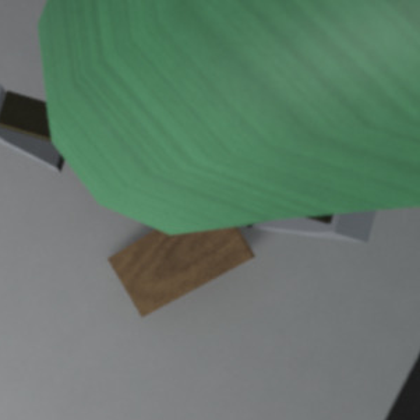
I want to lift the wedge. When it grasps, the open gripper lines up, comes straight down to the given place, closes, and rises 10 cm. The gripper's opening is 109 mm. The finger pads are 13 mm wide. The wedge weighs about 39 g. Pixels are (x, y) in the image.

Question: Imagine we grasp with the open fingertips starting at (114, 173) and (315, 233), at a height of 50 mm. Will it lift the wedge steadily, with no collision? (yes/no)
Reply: no
